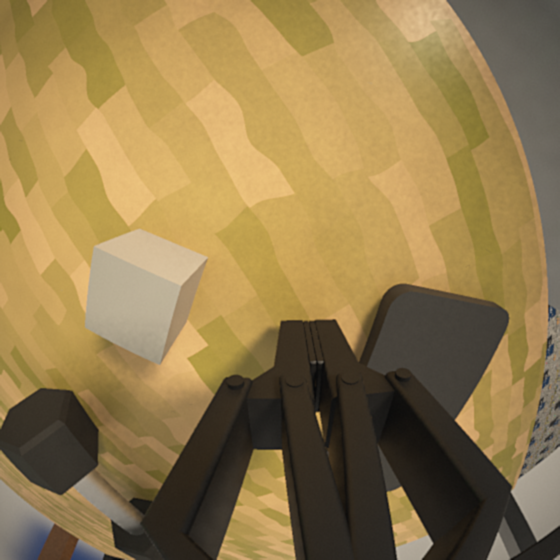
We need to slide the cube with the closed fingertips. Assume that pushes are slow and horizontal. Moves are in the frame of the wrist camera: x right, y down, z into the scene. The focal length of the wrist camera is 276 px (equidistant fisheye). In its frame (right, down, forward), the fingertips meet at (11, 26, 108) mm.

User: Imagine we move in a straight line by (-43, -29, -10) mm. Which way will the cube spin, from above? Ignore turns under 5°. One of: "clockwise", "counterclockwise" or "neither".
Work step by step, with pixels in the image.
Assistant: The push goes from (307, 344) to (192, 271).
In the image, it goes mostly left.
The center of mass is at (146, 291). Projected to the push's height, it's at (155, 283).
The push's line passes above the center of mass.
Pushing left, above the center of mass, turns it counterclockwise.
Answer: counterclockwise
